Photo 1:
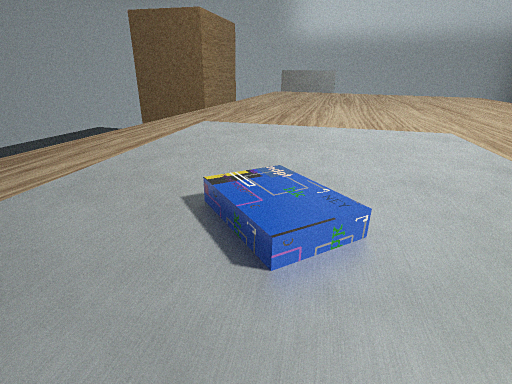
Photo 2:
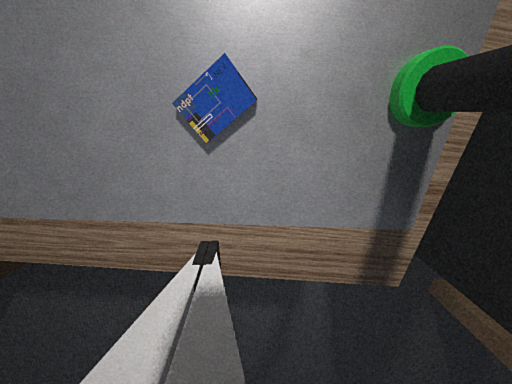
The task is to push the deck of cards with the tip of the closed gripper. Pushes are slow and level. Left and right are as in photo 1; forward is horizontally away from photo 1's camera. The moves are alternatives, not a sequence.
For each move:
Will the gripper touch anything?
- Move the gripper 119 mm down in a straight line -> No.
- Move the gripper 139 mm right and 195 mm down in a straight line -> Yes.
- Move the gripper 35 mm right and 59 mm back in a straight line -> No.
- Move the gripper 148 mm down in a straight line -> No.
